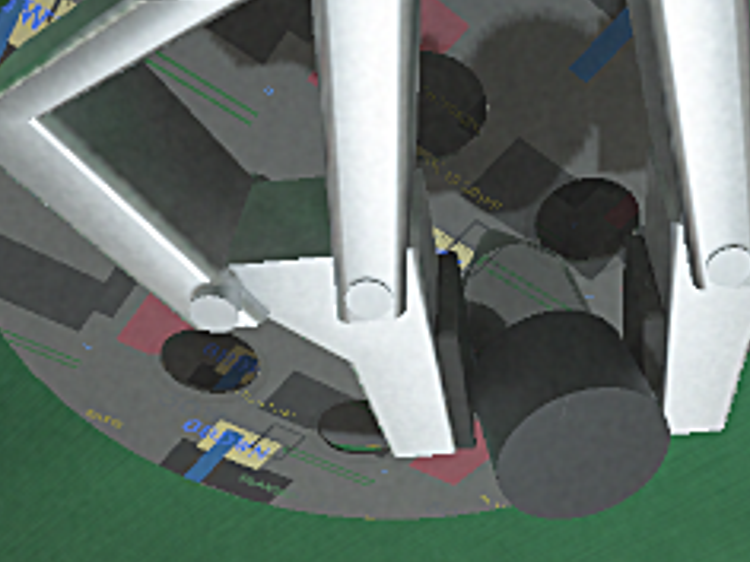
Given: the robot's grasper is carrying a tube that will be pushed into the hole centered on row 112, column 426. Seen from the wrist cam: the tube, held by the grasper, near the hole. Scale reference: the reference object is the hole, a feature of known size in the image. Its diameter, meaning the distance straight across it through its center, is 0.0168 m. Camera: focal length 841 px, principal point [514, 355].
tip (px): [492, 241]
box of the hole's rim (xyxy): [365, 54, 487, 164]
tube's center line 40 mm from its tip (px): [569, 421]
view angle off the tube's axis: 33 degrees
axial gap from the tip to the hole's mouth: 7 mm
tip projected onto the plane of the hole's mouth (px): [489, 214]
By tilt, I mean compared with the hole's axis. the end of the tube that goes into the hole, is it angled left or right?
left
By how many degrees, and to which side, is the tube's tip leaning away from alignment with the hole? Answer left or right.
9 degrees, left
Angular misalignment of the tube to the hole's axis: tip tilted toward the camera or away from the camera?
away
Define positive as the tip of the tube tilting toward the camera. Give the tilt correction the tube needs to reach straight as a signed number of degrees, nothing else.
7
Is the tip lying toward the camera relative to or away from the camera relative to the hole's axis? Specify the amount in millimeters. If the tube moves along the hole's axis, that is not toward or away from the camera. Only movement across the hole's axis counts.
away, 18 mm
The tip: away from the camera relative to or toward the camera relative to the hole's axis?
away
